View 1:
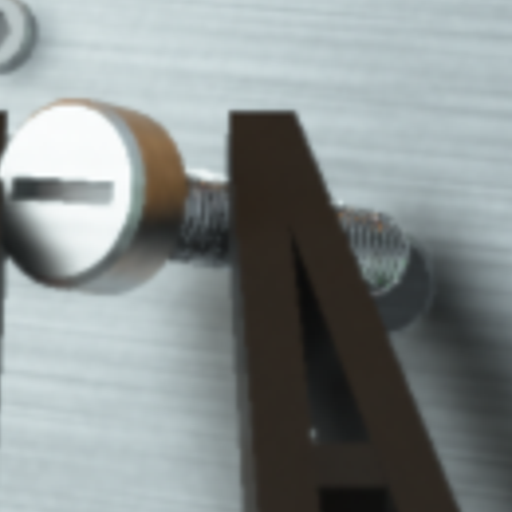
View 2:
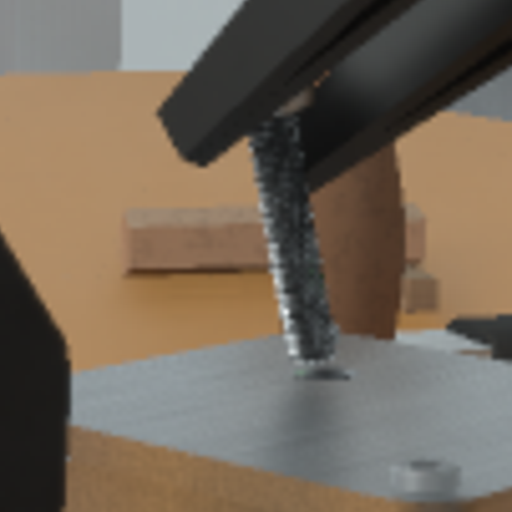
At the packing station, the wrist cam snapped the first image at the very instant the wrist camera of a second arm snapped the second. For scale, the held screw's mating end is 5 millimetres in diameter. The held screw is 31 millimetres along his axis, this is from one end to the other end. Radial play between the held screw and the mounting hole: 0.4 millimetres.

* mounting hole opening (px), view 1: (380, 282)
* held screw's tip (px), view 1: (374, 253)
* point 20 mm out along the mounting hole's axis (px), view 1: (301, 240)
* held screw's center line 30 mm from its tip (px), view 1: (72, 193)
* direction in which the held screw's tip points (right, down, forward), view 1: [0.58, 0.29, 0.76]
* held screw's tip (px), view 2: (313, 354)
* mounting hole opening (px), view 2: (325, 373)
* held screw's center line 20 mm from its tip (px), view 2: (278, 166)
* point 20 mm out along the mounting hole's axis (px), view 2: (328, 170)
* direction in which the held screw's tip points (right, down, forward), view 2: [0.11, 0.86, 0.49]
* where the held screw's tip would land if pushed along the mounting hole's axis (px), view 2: (313, 372)
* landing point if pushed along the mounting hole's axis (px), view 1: (380, 257)

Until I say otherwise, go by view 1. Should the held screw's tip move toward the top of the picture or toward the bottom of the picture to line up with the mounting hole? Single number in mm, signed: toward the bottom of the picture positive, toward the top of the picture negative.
1.5

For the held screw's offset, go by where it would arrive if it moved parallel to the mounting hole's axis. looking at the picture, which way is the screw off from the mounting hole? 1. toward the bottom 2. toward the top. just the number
2

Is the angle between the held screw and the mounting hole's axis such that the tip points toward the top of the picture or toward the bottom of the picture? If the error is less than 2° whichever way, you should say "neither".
neither

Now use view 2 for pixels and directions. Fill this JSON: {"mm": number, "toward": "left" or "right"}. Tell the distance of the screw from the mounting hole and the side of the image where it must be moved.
{"mm": 1.2, "toward": "right"}

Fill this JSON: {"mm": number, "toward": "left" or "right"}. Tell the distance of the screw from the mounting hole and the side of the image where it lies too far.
{"mm": 1.2, "toward": "left"}

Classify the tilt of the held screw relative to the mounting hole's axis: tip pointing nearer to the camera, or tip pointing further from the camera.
further

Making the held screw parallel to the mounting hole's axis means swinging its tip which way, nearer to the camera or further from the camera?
nearer

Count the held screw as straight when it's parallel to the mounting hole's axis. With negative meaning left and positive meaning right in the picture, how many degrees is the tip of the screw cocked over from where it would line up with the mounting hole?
10°

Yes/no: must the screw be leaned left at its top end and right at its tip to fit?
no
